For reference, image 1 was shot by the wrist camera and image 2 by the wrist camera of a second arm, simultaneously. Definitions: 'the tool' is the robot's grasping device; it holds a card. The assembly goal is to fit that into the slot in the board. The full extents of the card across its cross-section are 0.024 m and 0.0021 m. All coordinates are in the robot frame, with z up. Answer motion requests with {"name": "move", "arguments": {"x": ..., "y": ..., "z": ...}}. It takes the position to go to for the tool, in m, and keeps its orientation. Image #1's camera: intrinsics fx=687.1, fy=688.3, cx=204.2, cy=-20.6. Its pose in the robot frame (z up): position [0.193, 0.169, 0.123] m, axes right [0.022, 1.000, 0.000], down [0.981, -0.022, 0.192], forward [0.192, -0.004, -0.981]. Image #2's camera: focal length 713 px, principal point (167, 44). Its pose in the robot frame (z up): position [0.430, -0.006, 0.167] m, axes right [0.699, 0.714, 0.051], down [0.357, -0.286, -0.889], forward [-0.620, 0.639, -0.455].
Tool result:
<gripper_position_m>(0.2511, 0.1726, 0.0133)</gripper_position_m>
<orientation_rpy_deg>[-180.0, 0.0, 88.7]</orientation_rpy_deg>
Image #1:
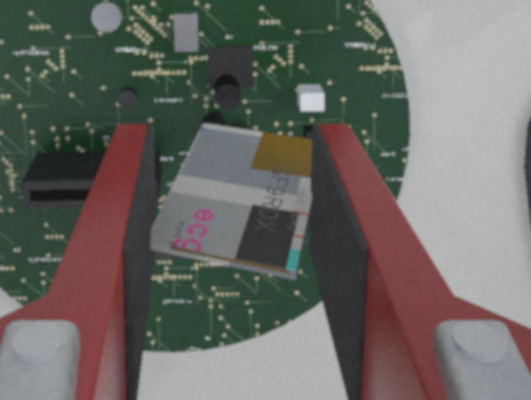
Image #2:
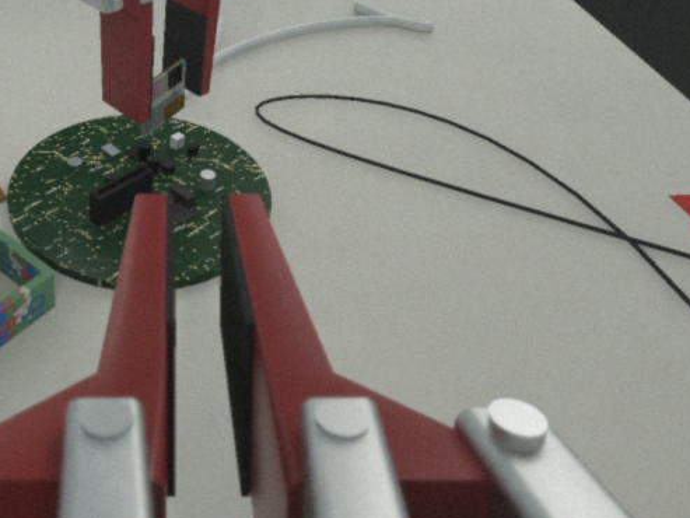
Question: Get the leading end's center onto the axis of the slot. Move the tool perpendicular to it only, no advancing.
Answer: {"name": "move", "arguments": {"x": 0.2655, "y": 0.1371, "z": 0.0133}}
